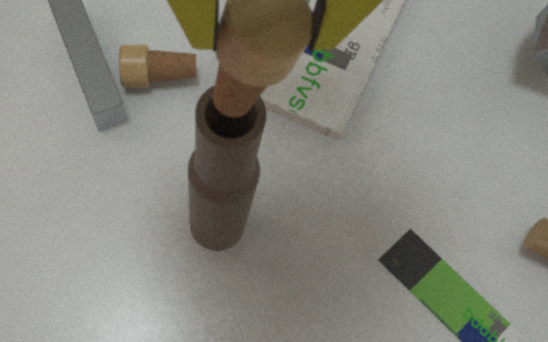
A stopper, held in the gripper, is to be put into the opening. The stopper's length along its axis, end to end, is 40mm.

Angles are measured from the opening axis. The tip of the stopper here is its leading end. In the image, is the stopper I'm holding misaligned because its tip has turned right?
No
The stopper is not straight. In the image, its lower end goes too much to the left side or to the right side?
left
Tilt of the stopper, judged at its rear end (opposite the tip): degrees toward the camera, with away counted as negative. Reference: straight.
-2°
